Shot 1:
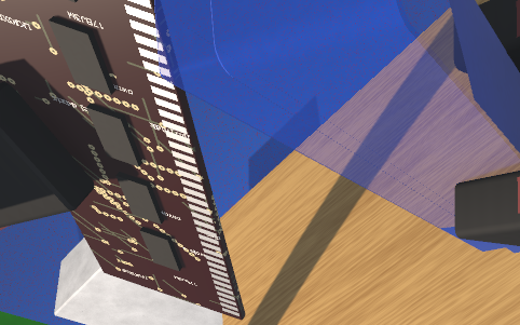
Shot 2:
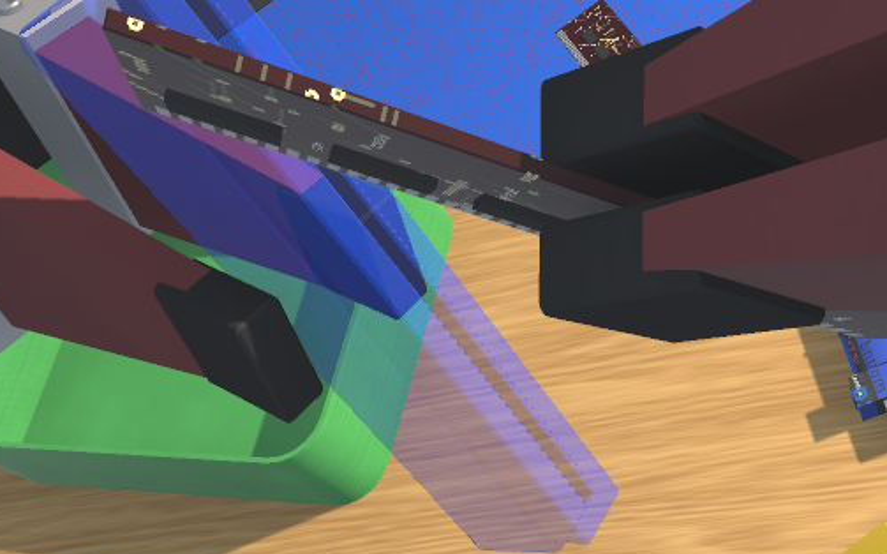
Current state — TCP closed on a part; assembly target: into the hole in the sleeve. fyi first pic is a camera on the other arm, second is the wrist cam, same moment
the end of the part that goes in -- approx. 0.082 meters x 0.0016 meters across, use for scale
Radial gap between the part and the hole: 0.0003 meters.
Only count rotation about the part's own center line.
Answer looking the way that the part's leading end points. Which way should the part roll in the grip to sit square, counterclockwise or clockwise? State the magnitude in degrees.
12° counterclockwise

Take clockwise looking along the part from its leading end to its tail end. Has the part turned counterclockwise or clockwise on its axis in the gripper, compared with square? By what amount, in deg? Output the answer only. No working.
12° counterclockwise

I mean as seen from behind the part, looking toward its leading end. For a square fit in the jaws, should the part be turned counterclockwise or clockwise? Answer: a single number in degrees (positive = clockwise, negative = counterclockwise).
-12

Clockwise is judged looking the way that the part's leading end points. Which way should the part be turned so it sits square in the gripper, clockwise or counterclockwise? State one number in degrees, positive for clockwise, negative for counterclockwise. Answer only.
-12
